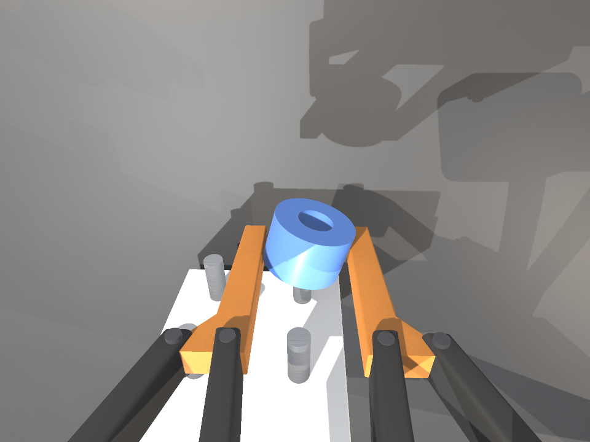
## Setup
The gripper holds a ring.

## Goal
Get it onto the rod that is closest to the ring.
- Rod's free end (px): (298, 336)
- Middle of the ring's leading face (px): (301, 262)
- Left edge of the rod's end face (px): (286, 336)
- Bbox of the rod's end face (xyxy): [286, 327, 310, 346]
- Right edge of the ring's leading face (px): (337, 270)
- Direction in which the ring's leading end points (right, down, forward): [-0.26, 0.81, 0.52]
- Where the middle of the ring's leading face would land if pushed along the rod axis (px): (300, 319)
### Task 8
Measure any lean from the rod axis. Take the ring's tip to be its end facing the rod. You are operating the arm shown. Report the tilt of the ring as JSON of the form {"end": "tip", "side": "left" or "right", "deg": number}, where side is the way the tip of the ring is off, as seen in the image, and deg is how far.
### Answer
{"end": "tip", "side": "left", "deg": 15}
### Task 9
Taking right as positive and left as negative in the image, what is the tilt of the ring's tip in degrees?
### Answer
-15°
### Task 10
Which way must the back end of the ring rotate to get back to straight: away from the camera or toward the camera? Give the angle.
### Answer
Toward the camera, 2°
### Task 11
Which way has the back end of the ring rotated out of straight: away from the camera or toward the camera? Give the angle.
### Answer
Away from the camera, 2°
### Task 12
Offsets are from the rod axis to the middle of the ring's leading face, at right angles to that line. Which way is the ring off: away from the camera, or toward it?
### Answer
away
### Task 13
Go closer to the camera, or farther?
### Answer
Closer.
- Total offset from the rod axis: 1.0 cm
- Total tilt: 15°
